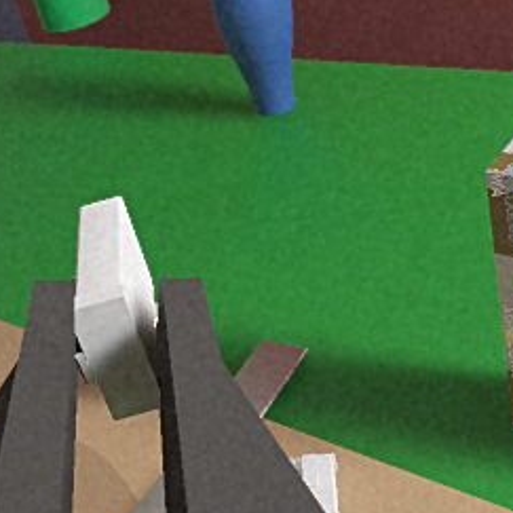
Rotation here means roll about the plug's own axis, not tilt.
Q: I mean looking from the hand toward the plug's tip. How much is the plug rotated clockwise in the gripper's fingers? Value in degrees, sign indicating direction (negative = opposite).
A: -18
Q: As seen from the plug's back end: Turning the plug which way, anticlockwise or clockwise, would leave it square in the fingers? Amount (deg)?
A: Clockwise, 18 deg
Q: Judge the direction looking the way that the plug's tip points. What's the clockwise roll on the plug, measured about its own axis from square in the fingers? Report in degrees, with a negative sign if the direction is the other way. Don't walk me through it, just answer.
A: -18
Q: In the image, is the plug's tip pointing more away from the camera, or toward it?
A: Away
